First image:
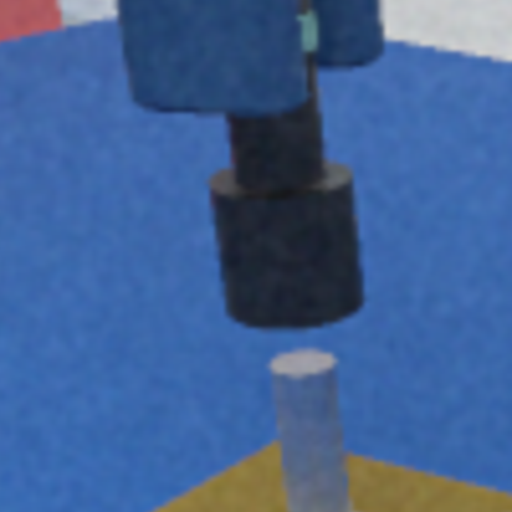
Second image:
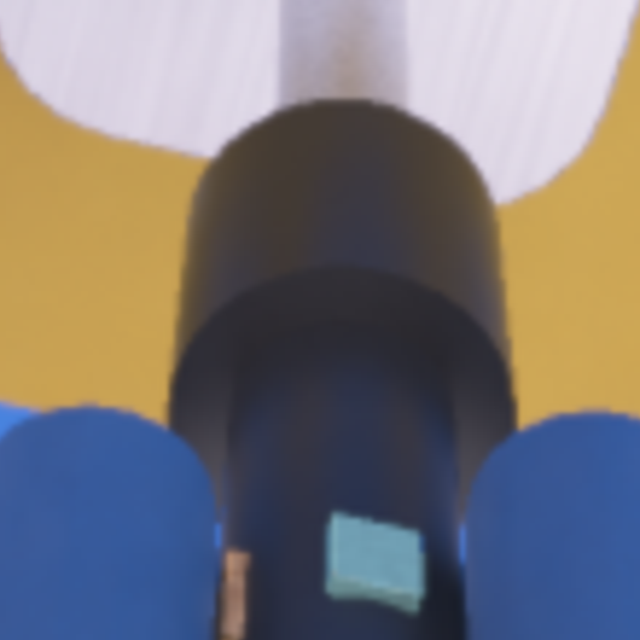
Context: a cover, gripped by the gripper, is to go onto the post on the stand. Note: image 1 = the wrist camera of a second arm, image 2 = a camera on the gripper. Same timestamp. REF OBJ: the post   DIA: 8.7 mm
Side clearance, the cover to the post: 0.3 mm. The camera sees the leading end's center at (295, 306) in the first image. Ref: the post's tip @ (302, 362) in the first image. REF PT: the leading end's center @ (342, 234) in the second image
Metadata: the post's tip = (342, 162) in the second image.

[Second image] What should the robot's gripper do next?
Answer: It's lined up and straight, so slide it straight on.
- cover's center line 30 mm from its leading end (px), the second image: (341, 590)
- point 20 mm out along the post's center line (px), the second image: (342, 360)
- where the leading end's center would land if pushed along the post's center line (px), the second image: (342, 162)
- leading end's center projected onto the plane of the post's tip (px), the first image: (302, 362)
